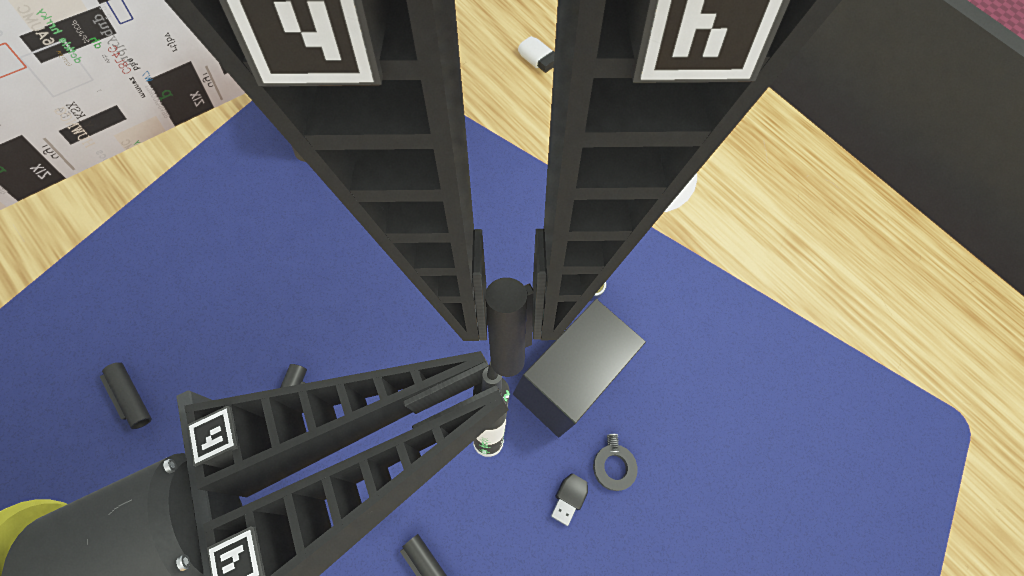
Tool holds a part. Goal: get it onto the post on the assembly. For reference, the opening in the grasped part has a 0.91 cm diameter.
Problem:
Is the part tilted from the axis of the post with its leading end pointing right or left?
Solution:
Right
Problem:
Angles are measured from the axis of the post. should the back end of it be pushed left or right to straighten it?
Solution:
right
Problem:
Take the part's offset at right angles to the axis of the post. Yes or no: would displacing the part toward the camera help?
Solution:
No
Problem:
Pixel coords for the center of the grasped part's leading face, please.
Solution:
(507,361)
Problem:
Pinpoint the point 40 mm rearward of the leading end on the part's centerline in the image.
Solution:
(506,301)
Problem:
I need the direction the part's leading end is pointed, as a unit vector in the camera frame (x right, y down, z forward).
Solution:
[0.00, 0.54, 0.84]
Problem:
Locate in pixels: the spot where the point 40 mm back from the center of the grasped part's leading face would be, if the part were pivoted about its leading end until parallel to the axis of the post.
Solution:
(514,301)
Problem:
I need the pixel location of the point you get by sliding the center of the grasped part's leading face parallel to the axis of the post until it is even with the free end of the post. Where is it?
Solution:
(506,374)
